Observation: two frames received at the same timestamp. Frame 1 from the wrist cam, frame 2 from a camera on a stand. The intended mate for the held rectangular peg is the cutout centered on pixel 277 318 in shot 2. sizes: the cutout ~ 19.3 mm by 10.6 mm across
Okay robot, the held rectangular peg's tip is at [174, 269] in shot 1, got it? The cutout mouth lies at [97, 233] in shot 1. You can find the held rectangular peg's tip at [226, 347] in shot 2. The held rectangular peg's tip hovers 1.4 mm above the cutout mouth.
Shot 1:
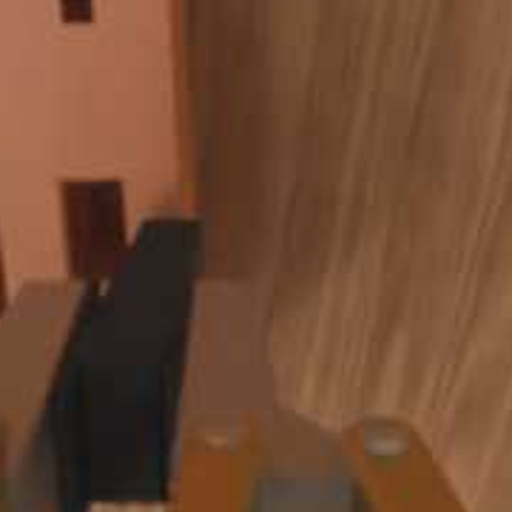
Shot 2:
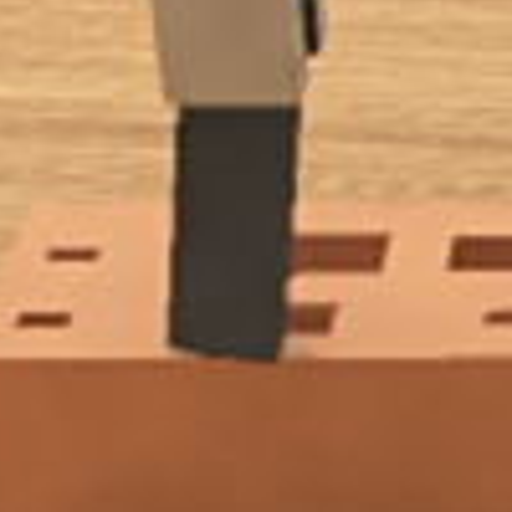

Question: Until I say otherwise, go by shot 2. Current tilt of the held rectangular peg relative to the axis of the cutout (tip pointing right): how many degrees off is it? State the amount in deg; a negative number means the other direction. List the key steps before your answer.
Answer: Tip at [226, 347]
30 mm back along its center line: [235, 188]
If it were straight, that would be at [207, 186]
The difference has a component of 27.0 px right
At about 6.05 px/mm, that's 27.0 / 6.05 = 4.5 mm
Its rear end leans asin(4.5 / 30) = 9° that way, so its tip points left
So: -9
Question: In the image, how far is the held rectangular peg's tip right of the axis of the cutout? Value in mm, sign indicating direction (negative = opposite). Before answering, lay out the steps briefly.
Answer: Tip at [226, 347], cutout at [277, 318]
Gap along the axis ≈ 1.4 mm
Pushed straight in, it lands at [227, 354]
Its miss has a component of 53.6 px left
Scale that way ≈ 5.8 px/mm
Offset = 53.6 / 5.8 = 9.2 mm
So: -9.2
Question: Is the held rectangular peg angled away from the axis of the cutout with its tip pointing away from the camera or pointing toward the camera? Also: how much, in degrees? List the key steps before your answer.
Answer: If it were straight, the held rectangular peg would be seen about 64° from end-on
It's seen about 62° from end-on
Its rear end leans 64 - 62 = 2° toward the camera, so its tip points away from the camera
So: Away, 2°
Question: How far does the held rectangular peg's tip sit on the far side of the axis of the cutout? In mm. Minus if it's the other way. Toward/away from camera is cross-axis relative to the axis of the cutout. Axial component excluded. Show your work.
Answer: Shot 2: tip at [226, 347], cutout at [277, 318]
Shot 1: tip at [174, 269], cutout at [97, 233]
Let g be the gap along the axis, d the offset away from shot 2's camera, and s the offset to the right in shot 2
s ≈ -9.2 mm
In shot 2 it looks -4.0 mm out along the axis: 0.9 g + 0.44 d = -4.0
In shot 1 it looks 15.2 mm across the axis (right is positive): -0.82 d - 0.57 s = 15.2
Solving: g = 1.5 mm, d = -12.1 mm
So: -12.1
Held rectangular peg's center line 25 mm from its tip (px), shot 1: [162, 307]
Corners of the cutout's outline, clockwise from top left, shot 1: [62, 182], [122, 181], [130, 282], [72, 283]
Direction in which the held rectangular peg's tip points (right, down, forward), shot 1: [0.03, -0.30, 0.95]
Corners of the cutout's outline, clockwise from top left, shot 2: [227, 305], [335, 305], [328, 332], [218, 332]
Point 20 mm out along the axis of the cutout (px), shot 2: [266, 214]
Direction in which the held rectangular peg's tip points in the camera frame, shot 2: [-0.14, 0.83, 0.54]
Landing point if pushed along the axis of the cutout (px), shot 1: [174, 266]
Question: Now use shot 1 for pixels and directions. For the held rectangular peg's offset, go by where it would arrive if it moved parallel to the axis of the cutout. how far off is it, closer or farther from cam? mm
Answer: farther, 2.2 mm
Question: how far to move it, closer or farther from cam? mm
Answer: closer, 2.2 mm
